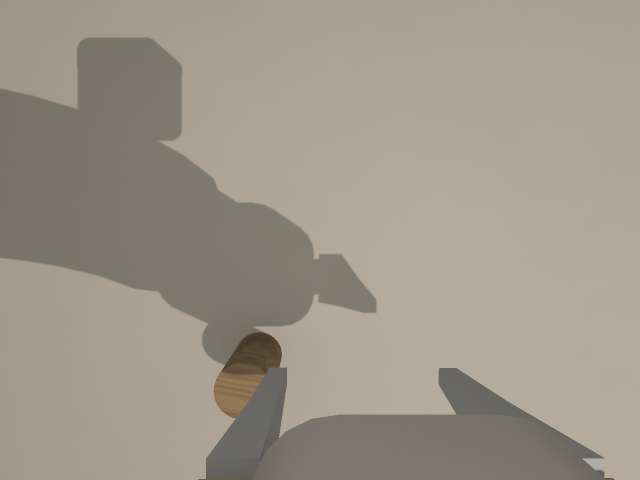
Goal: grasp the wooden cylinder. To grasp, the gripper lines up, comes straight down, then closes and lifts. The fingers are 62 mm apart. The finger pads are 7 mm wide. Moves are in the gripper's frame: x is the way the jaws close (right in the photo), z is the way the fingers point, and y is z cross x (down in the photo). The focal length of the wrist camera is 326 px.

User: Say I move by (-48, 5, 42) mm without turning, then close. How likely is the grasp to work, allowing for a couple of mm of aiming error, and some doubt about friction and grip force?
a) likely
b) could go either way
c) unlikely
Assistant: b

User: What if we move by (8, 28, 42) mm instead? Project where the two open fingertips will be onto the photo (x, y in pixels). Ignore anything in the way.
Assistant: (308, 390) and (423, 390)

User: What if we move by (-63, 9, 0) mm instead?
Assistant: (130, 397) and (283, 397)
